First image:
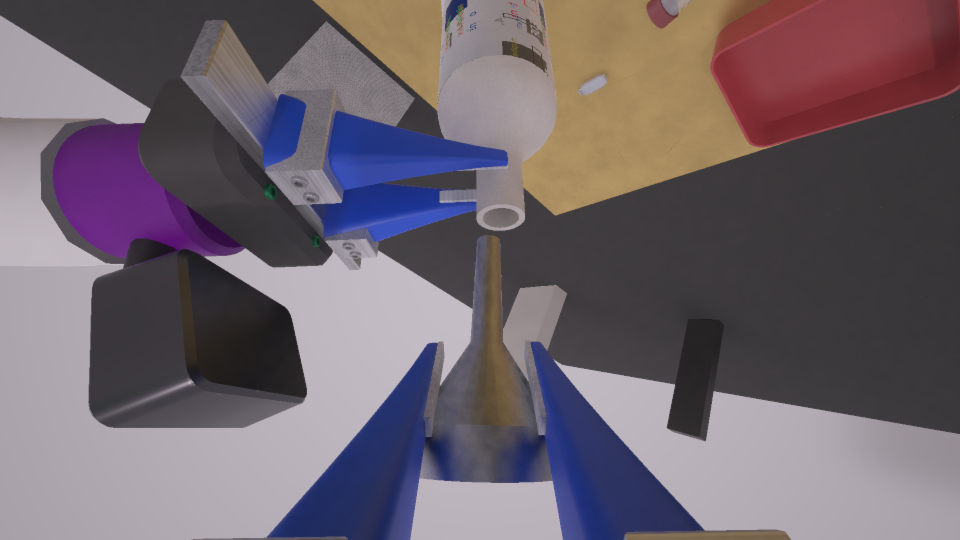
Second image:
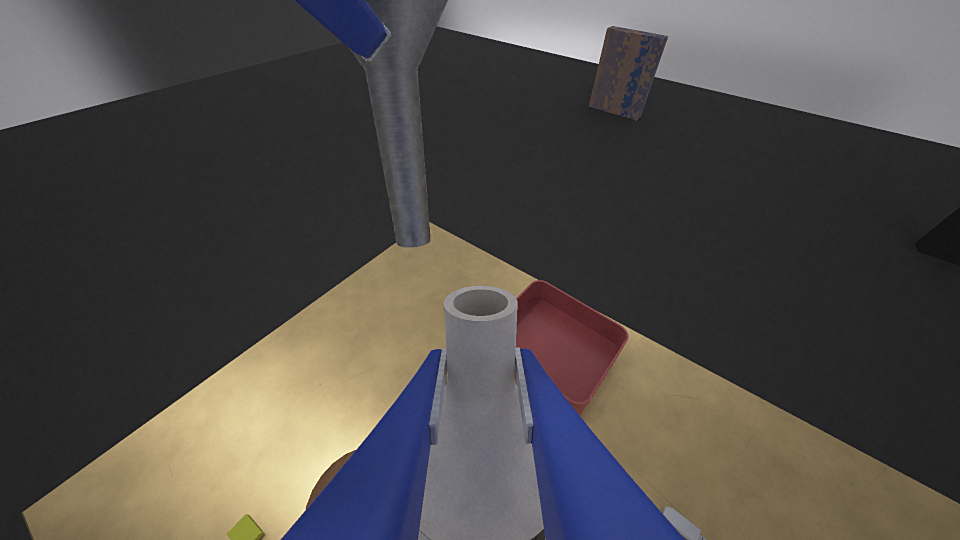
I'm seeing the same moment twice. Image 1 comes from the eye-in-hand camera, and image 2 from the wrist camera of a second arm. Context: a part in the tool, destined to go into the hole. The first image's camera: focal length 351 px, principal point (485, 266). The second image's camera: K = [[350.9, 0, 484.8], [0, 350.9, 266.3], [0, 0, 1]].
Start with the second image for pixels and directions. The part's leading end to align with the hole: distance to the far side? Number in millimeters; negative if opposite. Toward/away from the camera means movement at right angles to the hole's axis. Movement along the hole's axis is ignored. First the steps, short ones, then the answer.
The second image: tip at (413, 241), hole at (480, 301)
The first image: tip at (488, 241), hole at (500, 218)
Let g be the gap along the axis, d the offset away from the second image's camera, and s the offset to the right in the second image
s ≈ -14.8 mm
In the second image it looks 13.1 mm out along the axis: 0.88 g + 0.47 d + 0.05 s = 13.1
In the first image it looks -4.1 mm across the axis (right is positive): 1.0 d + 0.04 s = -4.1
Solving: g = 17.6 mm, d = -3.5 mm
Final answer: 3.5
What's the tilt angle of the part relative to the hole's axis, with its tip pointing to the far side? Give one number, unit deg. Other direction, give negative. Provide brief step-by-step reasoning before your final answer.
If it were straight, the part would be seen about 72° from end-on
It's seen about 70° from end-on
Its back end leans 72 - 70 = 2° to the near side, so its tip points to the far side
Final answer: 2
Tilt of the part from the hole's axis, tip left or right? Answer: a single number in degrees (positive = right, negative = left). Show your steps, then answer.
Tip at (413, 241)
30 mm back along its center line: (393, 85)
If it were straight, that would be at (401, 86)
The difference has a component of 6.8 px left
At about 5.6 px/mm, that's 6.8 / 5.6 = 1.2 mm
Its back end leans asin(1.2 / 30) = 2° that way, so its tip points right
Final answer: 2
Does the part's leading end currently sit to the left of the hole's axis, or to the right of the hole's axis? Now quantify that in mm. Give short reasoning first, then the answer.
Tip at (413, 241), hole at (480, 301)
Gap along the axis ≈ 17.6 mm
Pushed straight in, it lands at (419, 312)
Its miss has a component of 61.5 px left
Scale that way ≈ 4.14 px/mm
Offset = 61.5 / 4.14 = 14.9 mm
Final answer: left, 14.9 mm
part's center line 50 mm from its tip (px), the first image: (485, 411)
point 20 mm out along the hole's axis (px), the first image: (502, 266)
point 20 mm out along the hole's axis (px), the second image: (480, 224)
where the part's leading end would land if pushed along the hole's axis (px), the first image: (487, 195)
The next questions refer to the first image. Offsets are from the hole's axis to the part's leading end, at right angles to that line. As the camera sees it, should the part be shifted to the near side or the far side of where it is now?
the far side
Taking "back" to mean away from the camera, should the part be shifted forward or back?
back
